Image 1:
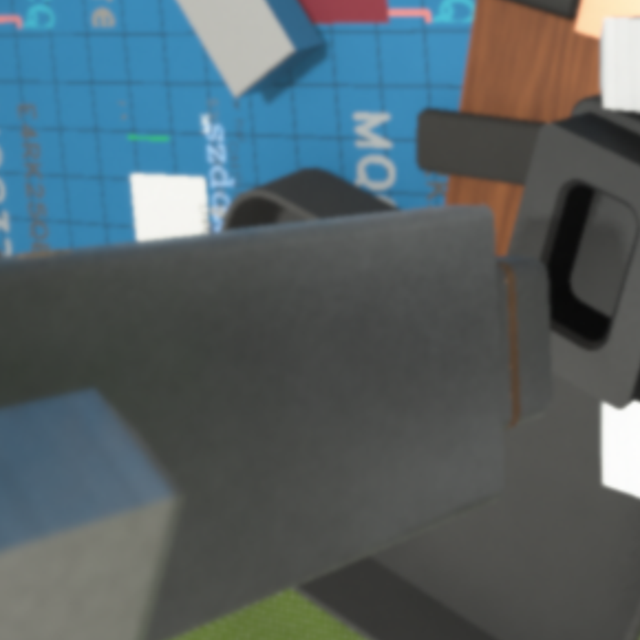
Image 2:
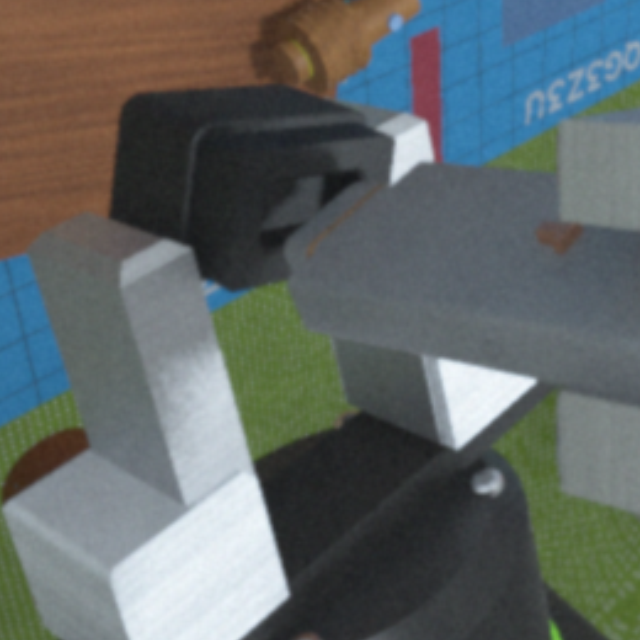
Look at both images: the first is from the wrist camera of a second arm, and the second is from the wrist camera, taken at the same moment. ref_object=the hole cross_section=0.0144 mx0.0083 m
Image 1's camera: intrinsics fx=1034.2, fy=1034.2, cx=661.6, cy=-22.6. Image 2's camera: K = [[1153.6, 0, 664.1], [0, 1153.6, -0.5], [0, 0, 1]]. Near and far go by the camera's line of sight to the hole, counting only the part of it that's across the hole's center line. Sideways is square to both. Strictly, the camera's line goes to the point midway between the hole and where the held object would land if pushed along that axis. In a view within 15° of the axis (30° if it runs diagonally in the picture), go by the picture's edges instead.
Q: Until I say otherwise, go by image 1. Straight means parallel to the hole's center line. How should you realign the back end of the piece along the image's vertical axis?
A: Tilt it down
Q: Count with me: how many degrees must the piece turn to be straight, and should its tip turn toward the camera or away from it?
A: 4 degrees, away from the camera.
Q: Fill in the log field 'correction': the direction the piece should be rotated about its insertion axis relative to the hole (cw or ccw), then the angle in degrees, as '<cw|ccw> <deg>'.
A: cw 27
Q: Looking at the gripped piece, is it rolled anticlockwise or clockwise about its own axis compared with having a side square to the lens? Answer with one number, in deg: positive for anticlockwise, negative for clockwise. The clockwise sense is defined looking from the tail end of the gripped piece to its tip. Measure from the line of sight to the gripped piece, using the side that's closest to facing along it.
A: -13
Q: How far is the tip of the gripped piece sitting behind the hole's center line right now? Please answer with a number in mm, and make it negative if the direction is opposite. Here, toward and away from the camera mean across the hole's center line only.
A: 3.2
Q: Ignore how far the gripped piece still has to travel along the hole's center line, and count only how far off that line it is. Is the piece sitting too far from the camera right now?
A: Yes
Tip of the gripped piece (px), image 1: (521, 332)
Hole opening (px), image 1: (583, 264)
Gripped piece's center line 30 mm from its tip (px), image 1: (201, 416)
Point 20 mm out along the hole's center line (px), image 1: (446, 335)
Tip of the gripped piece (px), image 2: (330, 235)
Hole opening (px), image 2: (316, 209)
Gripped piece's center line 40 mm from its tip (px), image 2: (613, 277)
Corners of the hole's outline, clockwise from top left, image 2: (270, 185), (366, 170), (358, 232), (262, 251)
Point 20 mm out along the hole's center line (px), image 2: (426, 260)
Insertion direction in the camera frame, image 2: [-0.80, -0.19, 0.57]
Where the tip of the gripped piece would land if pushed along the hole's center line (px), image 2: (287, 215)
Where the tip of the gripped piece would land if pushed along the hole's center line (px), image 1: (572, 304)
